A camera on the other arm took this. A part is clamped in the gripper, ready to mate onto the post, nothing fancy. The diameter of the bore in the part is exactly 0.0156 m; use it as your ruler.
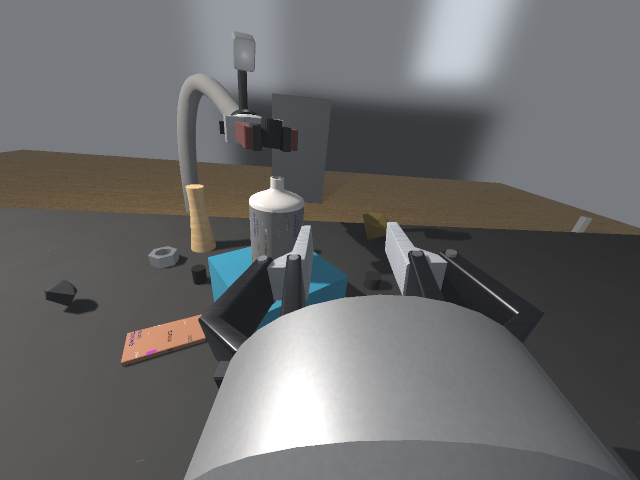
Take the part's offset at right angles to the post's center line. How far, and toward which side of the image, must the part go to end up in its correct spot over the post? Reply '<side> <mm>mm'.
right 7.8mm
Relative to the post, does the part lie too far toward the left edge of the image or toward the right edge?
It lies too far toward the left edge.
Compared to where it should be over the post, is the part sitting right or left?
left
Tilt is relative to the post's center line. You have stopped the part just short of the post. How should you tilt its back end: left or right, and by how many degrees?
Left, 6°
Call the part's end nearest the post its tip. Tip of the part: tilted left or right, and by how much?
Left by 6°
